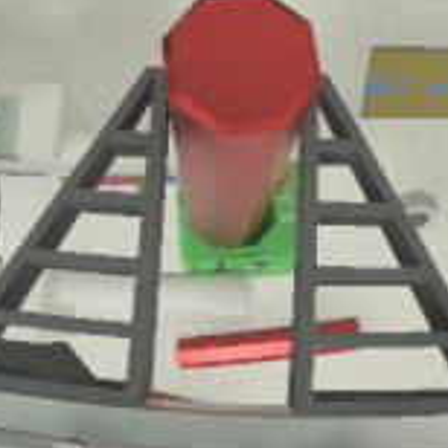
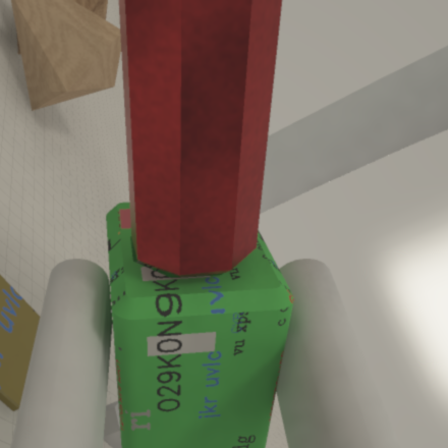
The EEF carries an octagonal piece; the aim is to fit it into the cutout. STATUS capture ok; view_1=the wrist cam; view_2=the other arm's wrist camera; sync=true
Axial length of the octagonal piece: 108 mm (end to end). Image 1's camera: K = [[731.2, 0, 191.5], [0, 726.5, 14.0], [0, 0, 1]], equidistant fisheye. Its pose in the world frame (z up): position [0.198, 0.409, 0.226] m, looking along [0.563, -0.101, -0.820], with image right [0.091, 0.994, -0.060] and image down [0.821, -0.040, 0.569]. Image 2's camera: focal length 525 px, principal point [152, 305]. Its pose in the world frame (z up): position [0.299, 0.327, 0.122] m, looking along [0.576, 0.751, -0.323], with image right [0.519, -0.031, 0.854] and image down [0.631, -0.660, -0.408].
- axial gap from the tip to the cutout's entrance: 2.0 mm
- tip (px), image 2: [192, 248]
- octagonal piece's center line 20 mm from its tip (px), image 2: [195, 121]
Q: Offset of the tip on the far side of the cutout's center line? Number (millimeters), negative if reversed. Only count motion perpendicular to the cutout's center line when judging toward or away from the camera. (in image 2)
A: -4.1
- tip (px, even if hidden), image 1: [222, 212]
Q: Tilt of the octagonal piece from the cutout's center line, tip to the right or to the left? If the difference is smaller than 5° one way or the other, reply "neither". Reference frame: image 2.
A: neither
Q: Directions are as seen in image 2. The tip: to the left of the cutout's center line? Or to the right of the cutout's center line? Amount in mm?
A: 0.8 mm right
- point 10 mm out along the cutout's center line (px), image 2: [189, 190]
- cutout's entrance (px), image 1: [238, 211]
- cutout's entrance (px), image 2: [187, 245]
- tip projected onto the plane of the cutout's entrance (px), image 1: [222, 213]
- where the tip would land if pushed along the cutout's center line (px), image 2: [191, 258]
